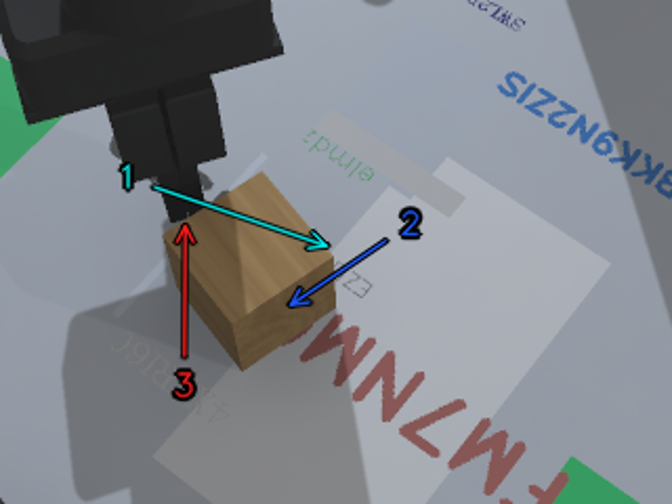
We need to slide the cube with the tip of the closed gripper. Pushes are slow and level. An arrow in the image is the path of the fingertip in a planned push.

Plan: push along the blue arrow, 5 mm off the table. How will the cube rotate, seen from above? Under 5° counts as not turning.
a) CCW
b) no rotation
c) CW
c
